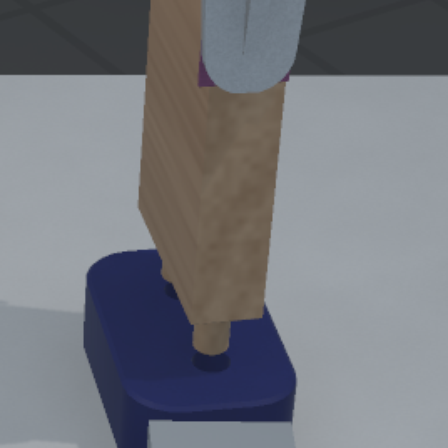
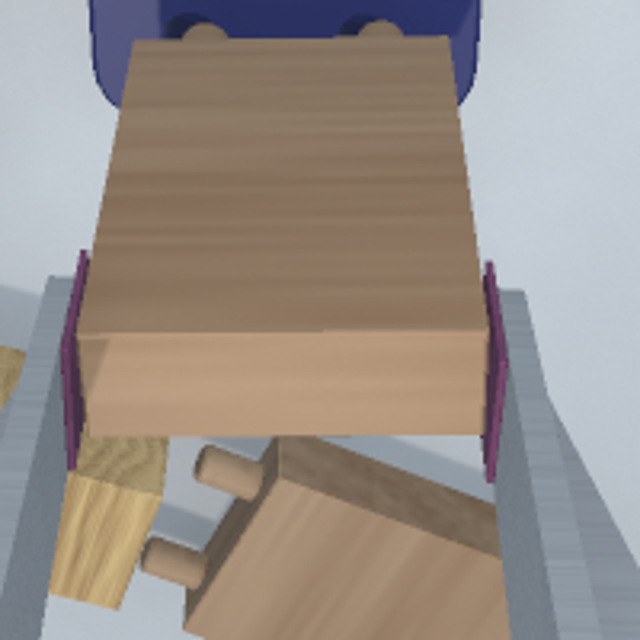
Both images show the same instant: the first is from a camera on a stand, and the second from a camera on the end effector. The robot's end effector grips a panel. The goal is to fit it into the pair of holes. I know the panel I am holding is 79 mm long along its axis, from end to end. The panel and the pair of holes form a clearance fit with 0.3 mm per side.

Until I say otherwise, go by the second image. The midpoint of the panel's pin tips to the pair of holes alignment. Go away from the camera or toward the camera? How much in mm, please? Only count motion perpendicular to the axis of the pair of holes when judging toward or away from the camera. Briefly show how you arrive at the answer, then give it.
The second image: leading end at [292, 42], pair of holes at [277, 36]
The first image: leading end at [194, 310], pair of holes at [196, 324]
Let g be the gap along the axis, d the offset away from the second image's camera, and s the offset to the right in the second image
s ≈ 2.4 mm
In the second image it looks 0.7 mm out along the axis: 0.47 g + 0.88 d - 0.01 s = 0.7
In the first image it looks 2.8 mm out along the axis: 0.82 g + 0.14 d + 0.55 s = 2.8
Solving: g = 1.8 mm, d = -0.2 mm
=> away, 0.2 mm
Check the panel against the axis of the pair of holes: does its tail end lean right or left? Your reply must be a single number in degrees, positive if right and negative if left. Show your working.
Leading end at [292, 42]
50 mm back along its center line: [287, 233]
If it were straight, that would be at [287, 234]
The difference has a component of 0.5 px left
At about 8.17 px/mm, that's 0.5 / 8.17 = 0.1 mm
Its tail end leans asin(0.1 / 50) = 0° that way
=> 0
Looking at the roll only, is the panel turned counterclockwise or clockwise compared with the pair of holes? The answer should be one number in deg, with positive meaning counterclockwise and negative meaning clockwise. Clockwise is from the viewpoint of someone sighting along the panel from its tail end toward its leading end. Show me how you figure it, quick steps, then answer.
Across its leading end, its midline runs from [182, 43] to [403, 40]
Matched to the pair of holes, that would run from [182, 40] to [403, 43]
So it's rolled about 2° counterclockwise
=> 2
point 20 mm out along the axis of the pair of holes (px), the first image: [203, 243]
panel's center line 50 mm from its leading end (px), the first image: [211, 99]
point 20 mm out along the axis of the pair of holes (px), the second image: [274, 104]
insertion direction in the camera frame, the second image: [0.03, -0.53, 0.85]
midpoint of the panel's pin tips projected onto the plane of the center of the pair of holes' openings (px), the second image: [293, 36]
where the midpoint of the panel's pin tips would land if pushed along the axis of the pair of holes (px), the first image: [193, 318]
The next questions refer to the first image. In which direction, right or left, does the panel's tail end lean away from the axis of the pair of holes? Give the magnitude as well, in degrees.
0°
